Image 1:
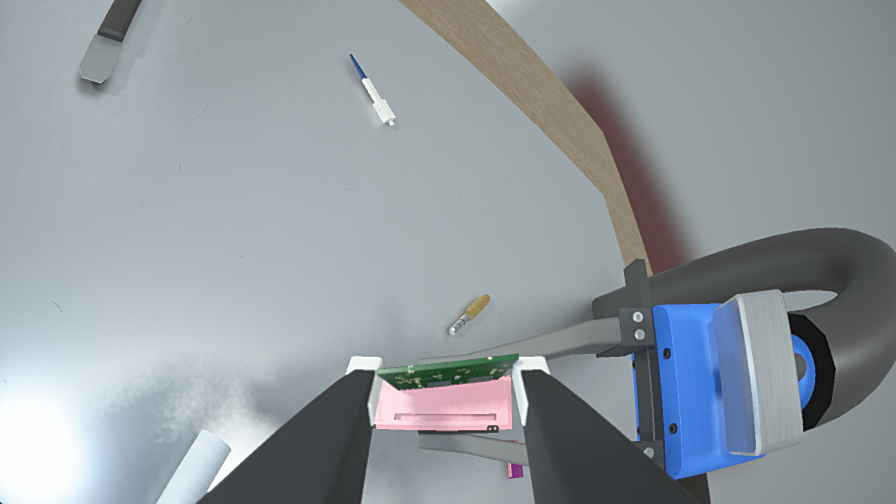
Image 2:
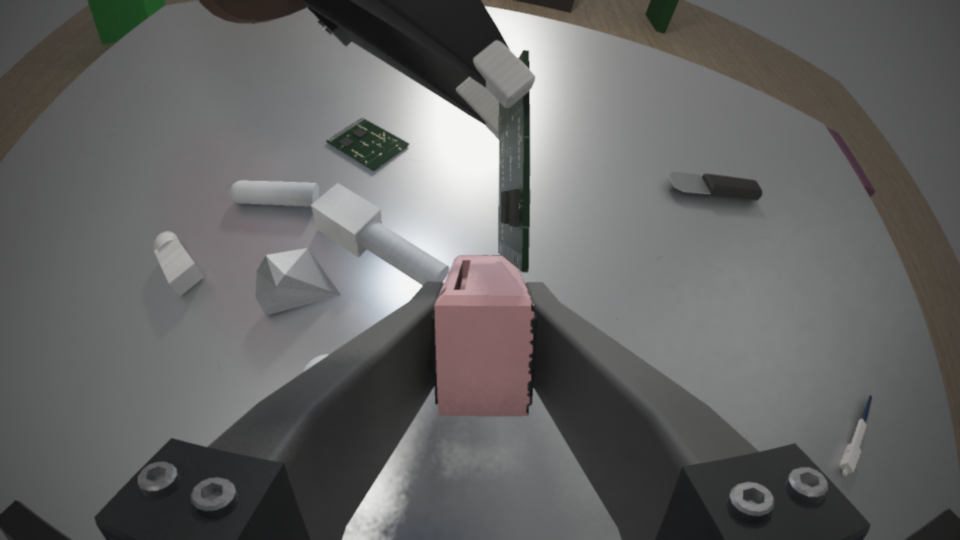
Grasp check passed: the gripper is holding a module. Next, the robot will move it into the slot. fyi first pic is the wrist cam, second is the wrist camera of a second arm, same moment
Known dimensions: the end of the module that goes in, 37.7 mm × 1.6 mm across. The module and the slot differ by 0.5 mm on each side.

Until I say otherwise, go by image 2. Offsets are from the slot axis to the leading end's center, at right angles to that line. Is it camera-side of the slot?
Yes.

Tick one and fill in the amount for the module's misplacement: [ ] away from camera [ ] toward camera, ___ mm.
Toward camera, 1 mm

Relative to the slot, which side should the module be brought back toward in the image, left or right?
Left

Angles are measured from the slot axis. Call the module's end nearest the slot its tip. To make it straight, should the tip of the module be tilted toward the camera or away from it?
The tip should be tilted 2° away from the camera.

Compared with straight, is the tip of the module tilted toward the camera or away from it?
The tip is tilted 2° toward the camera.
